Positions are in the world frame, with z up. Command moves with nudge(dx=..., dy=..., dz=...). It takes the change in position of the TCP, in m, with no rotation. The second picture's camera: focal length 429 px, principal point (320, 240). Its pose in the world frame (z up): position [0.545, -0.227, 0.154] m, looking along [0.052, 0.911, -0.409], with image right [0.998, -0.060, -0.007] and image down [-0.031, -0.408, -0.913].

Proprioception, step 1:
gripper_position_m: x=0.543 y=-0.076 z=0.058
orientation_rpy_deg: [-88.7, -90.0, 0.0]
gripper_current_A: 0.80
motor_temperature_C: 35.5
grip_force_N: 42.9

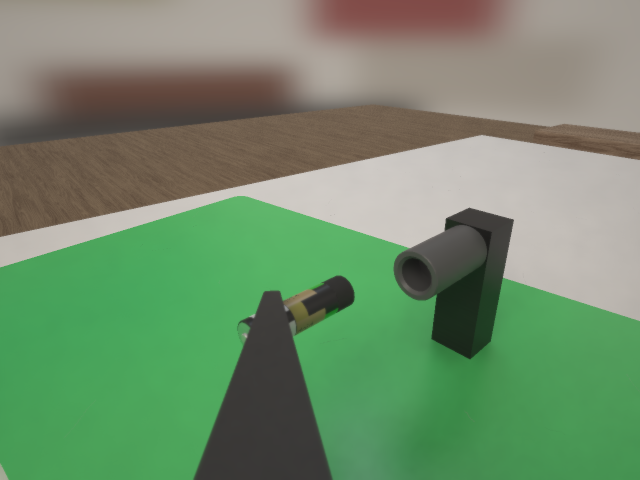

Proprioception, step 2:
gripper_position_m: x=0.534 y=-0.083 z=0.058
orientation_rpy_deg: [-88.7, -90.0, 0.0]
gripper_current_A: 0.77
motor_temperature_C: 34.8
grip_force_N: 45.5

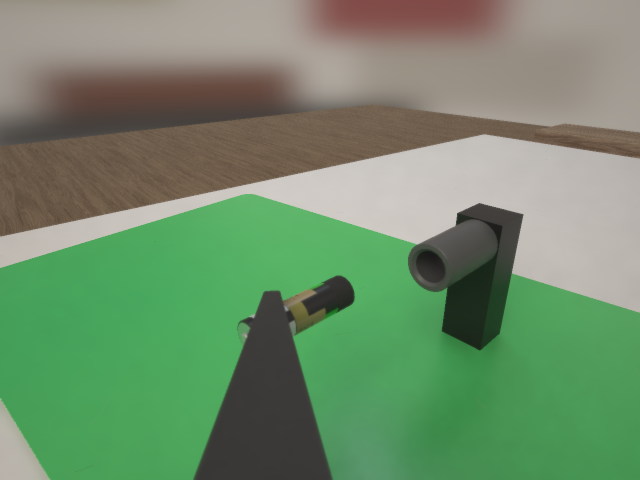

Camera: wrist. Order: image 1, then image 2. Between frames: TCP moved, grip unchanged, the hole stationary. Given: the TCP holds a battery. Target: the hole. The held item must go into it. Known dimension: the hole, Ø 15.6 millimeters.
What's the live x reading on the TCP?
0.534 m
